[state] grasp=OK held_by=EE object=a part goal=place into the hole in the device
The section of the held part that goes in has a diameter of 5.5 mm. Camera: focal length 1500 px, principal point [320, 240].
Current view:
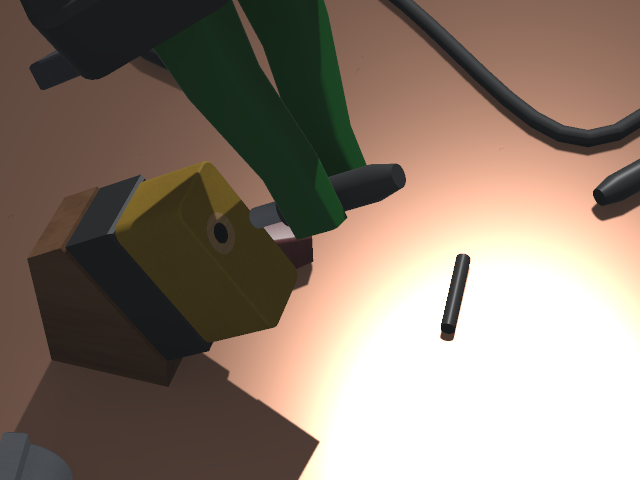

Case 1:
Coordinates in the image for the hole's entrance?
[220, 233]
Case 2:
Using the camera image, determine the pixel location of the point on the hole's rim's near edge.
[214, 235]
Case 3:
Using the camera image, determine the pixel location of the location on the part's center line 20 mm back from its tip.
[315, 200]
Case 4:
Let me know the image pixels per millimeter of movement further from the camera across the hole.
2.4
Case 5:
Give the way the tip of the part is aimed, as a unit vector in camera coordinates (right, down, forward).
[-0.79, 0.22, 0.57]
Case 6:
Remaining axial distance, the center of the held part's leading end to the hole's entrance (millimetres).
16.8 mm
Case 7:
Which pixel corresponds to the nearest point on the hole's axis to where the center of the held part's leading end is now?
[269, 219]
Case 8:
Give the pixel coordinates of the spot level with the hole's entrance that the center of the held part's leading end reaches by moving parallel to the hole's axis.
[205, 233]
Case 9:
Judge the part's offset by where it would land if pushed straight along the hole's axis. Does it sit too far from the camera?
No.
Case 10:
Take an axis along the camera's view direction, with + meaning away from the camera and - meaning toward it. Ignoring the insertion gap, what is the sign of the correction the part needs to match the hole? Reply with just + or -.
+
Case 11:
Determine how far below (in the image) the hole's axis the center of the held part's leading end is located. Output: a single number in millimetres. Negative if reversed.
-1.2
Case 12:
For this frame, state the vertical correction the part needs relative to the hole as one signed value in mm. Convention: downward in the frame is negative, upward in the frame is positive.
-1.2 mm
